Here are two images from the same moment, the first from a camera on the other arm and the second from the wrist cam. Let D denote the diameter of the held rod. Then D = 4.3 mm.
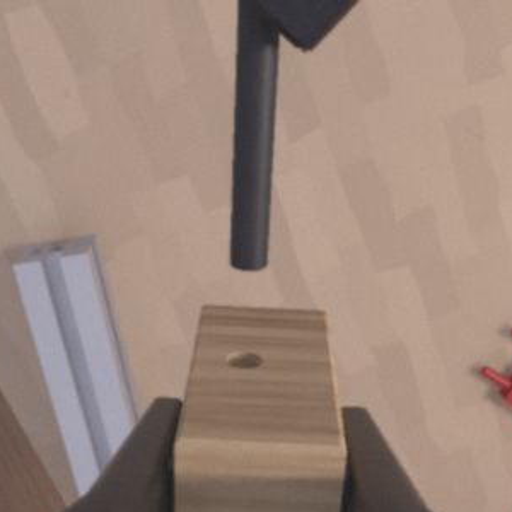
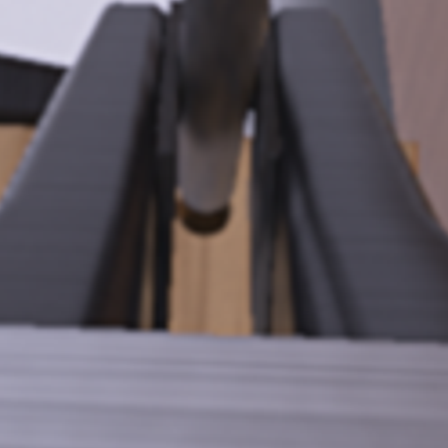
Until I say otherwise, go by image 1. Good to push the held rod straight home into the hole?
Yes. It's lined up and straight, so slide it straight in.
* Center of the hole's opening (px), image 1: (244,360)
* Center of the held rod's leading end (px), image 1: (248,265)
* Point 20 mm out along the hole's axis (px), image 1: (251,193)
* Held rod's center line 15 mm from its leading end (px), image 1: (254,128)
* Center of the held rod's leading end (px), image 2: (206,182)
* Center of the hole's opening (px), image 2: (204,209)
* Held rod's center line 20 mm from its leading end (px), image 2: (213,125)
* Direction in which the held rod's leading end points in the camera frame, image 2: [0.02, 0.25, 0.97]
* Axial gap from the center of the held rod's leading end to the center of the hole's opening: 12 mm
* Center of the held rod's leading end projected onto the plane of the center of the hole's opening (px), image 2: (204,210)
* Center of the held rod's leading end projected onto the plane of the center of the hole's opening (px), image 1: (244,360)
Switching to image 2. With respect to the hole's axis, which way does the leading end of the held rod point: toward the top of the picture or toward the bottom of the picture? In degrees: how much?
0 deg
